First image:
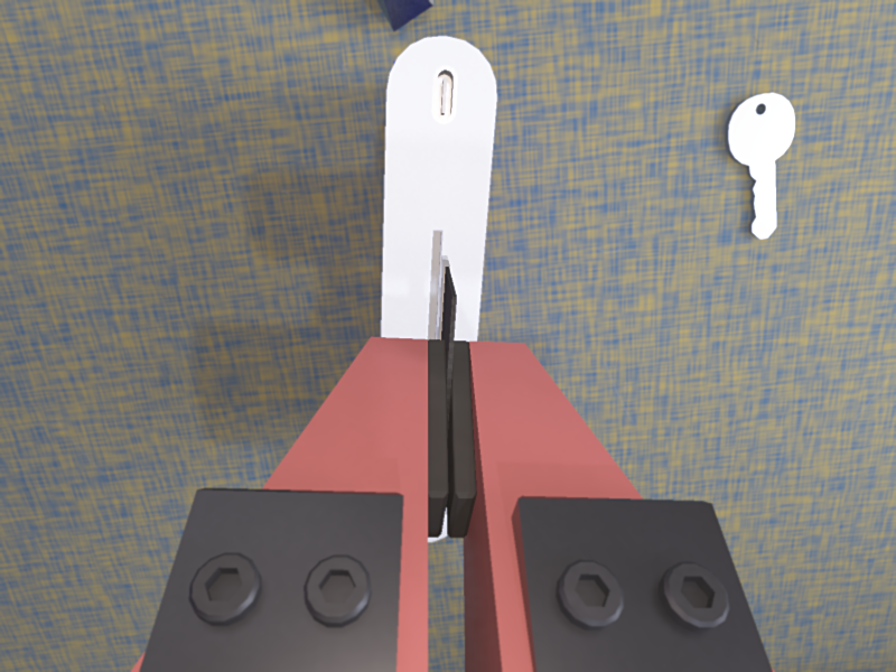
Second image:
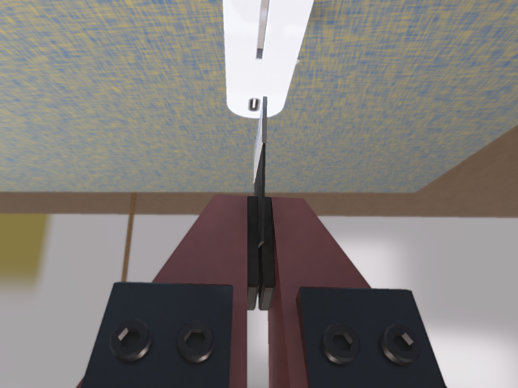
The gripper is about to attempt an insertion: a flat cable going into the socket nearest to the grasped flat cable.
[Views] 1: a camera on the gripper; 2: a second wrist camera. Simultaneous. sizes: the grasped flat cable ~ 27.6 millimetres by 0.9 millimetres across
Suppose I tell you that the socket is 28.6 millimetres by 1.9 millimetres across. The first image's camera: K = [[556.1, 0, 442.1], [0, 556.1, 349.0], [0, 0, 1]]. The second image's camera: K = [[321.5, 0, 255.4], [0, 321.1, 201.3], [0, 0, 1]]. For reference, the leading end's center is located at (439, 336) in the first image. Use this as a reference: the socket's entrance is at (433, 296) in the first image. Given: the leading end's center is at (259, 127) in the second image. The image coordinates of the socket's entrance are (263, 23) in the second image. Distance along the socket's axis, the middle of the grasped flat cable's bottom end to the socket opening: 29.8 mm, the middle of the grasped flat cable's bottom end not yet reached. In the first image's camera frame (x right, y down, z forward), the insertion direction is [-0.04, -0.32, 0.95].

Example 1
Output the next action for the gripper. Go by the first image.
It's lined up and straight, so guide it straight in.

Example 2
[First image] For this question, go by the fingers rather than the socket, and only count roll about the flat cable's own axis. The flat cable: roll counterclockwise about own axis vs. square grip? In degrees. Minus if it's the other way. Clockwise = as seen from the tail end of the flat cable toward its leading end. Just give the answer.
0
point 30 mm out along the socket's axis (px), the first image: (438, 337)
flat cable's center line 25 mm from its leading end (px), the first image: (446, 394)
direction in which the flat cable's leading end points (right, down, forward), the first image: [-0.04, -0.32, 0.95]
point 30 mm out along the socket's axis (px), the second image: (260, 128)
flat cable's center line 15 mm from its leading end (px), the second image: (258, 187)
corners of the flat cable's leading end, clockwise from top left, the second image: (262, 97), (267, 97), (257, 149), (254, 149)
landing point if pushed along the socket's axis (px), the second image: (262, 24)
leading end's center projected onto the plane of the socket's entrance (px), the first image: (435, 295)
